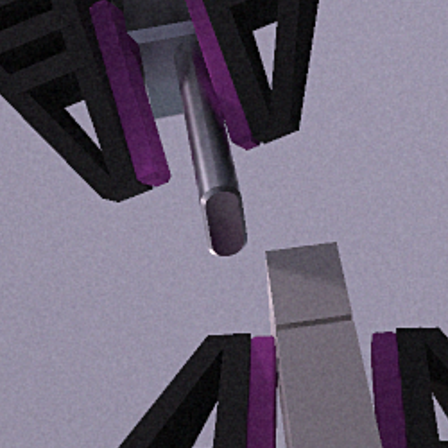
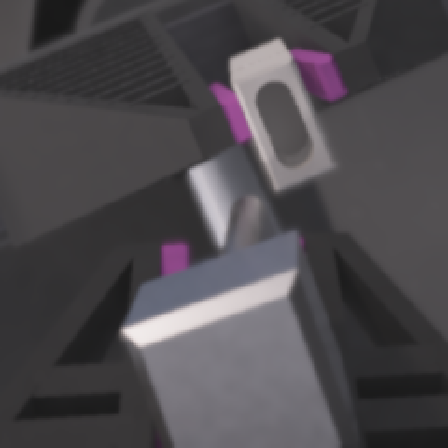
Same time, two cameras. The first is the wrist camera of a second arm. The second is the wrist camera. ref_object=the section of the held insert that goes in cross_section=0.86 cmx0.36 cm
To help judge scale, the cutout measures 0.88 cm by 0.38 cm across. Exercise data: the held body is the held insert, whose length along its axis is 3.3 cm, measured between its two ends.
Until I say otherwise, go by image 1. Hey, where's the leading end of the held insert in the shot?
(225, 224)
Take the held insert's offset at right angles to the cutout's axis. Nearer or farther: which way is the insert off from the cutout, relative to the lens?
Nearer
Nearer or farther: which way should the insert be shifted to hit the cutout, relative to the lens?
Farther
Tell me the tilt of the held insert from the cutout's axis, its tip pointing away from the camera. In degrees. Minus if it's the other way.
1
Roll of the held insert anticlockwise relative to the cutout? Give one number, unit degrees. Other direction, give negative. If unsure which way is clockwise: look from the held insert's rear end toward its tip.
-3
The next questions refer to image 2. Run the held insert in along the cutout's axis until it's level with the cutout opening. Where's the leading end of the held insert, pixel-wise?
(257, 237)
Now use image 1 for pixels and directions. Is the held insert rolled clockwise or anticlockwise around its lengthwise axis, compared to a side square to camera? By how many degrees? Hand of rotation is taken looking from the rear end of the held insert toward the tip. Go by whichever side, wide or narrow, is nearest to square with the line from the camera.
anticlockwise, 2 deg
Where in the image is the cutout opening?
(302, 286)
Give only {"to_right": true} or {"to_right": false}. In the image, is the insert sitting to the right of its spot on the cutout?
{"to_right": false}
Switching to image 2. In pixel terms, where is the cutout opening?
(284, 124)
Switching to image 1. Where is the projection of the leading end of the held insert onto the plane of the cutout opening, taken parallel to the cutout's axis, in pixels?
(225, 227)
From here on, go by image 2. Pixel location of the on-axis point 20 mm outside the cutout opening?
(300, 166)
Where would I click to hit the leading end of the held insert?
(257, 238)
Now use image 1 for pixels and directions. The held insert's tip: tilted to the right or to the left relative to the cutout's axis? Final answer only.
right
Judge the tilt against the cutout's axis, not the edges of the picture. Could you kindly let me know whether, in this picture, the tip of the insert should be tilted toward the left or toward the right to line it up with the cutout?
The tip should be tilted toward the left.
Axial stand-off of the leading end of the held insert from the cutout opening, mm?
0.3 mm
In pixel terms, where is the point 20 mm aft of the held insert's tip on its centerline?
(196, 85)
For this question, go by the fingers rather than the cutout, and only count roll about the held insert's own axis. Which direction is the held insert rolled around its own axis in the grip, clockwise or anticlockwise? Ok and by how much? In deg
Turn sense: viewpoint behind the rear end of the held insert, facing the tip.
anticlockwise, 17 deg
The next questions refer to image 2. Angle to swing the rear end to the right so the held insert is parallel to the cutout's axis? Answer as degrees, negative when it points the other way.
4
